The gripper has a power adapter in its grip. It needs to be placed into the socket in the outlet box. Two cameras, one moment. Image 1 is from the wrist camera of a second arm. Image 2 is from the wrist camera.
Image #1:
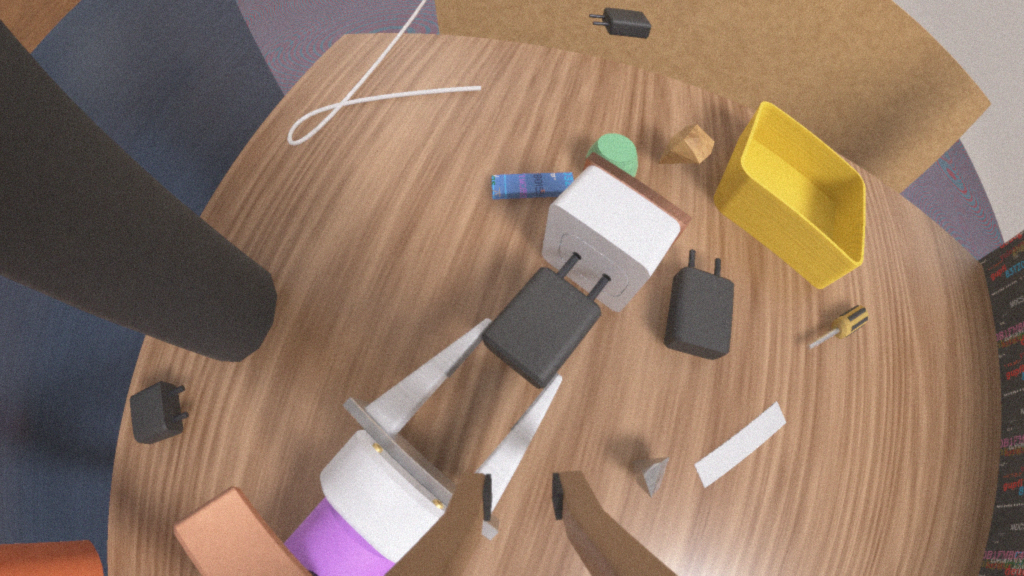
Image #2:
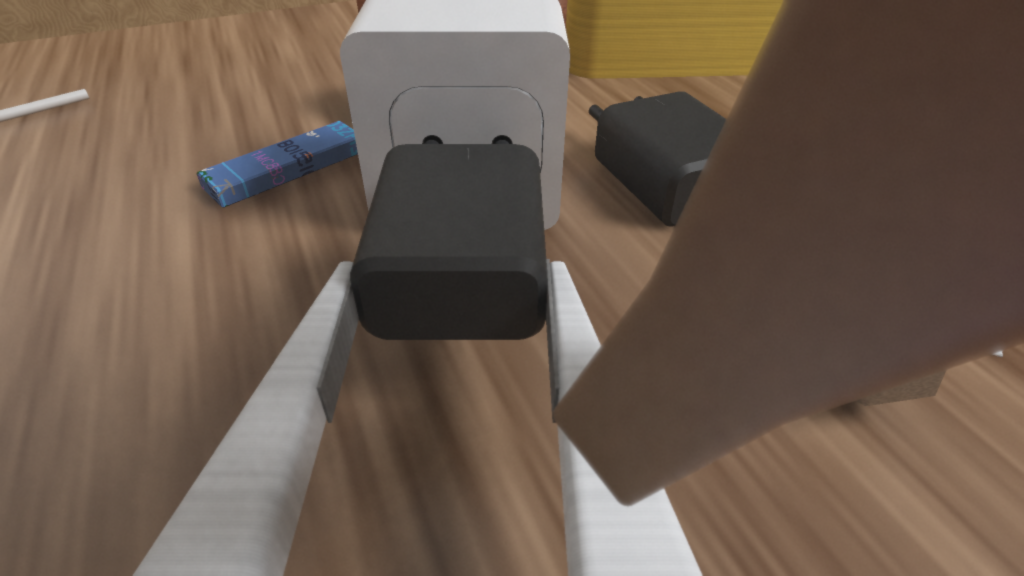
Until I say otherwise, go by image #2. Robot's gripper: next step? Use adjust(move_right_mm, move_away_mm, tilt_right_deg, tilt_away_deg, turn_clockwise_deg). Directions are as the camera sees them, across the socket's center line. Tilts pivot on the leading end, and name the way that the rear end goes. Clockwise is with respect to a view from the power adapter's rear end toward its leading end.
adjust(0.0, 0.3, 0, 0, 0)
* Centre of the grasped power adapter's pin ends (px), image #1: (590, 268)
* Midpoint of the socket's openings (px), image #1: (591, 266)
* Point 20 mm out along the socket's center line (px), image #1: (569, 294)
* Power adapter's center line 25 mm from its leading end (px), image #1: (561, 303)
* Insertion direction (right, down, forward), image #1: [0.64, -0.72, 0.29]
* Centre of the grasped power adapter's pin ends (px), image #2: (467, 146)
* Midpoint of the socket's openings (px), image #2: (467, 144)
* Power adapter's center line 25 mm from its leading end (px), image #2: (461, 196)
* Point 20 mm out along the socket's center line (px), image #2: (463, 183)
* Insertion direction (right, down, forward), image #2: [0.00, -0.66, 0.75]
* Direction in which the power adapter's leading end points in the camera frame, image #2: [0.00, -0.66, 0.75]
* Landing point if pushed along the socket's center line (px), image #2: (467, 143)
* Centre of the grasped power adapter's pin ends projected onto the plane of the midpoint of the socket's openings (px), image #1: (591, 266)
